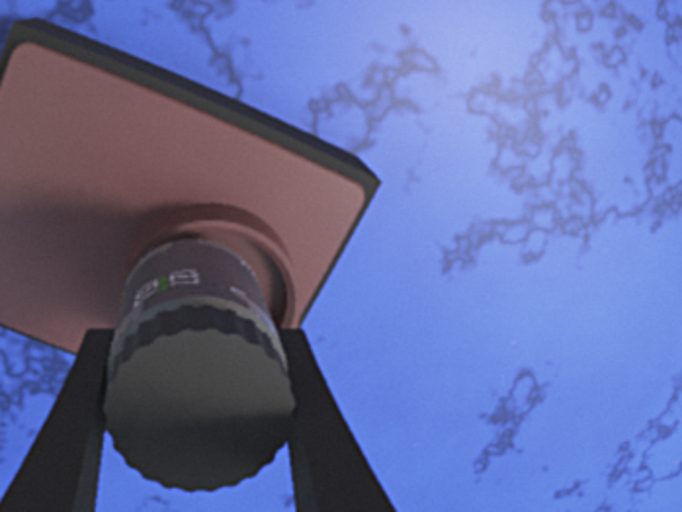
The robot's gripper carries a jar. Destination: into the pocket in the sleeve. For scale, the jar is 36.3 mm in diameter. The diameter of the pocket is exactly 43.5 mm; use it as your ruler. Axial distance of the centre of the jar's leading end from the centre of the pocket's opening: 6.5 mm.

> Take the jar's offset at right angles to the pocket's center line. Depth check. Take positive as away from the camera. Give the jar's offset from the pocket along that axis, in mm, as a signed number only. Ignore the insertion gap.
-5

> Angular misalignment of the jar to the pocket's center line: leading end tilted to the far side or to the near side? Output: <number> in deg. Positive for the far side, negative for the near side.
+7

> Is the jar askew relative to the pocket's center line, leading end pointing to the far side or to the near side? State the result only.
Far side
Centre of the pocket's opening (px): (210, 307)
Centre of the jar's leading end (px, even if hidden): (192, 303)
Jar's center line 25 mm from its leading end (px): (194, 342)
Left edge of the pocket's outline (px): (131, 311)
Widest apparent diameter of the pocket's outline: 157 px
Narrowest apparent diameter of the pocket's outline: 138 px
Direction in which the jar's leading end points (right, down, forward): [-0.03, -0.30, 0.95]
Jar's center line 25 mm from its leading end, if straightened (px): (193, 353)
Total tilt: 7°
